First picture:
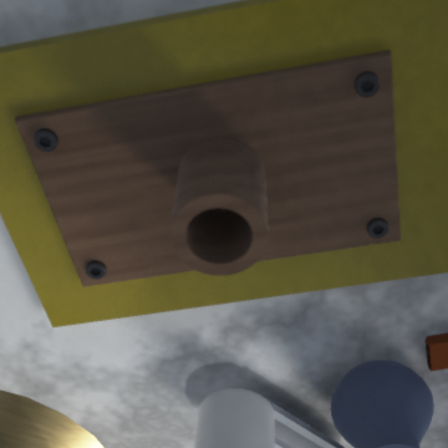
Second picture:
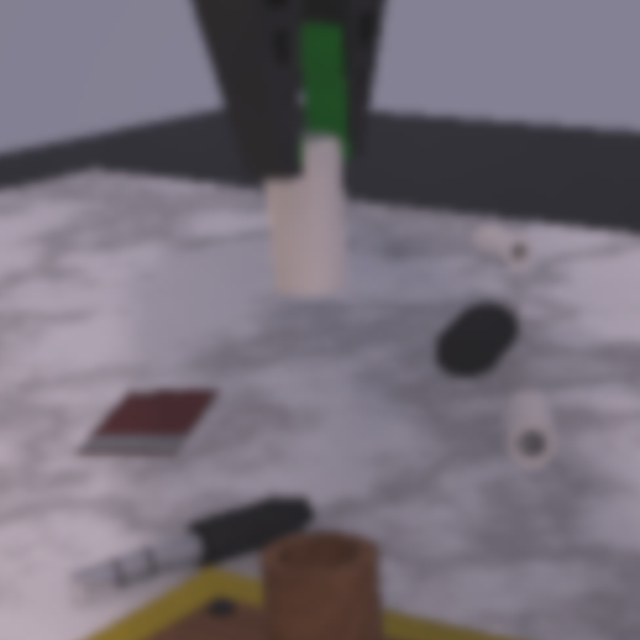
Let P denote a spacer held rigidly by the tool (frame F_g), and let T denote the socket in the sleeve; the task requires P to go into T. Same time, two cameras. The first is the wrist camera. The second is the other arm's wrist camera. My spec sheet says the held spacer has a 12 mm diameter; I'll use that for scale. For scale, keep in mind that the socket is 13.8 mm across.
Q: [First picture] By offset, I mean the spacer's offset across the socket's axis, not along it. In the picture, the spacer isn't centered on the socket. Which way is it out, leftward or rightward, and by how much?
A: Rightward, 4 mm
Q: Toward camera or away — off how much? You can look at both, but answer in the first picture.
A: 1 mm away from the camera.
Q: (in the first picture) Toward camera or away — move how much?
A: 1 mm toward the camera.
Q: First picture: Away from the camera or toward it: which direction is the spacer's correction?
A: Toward the camera.
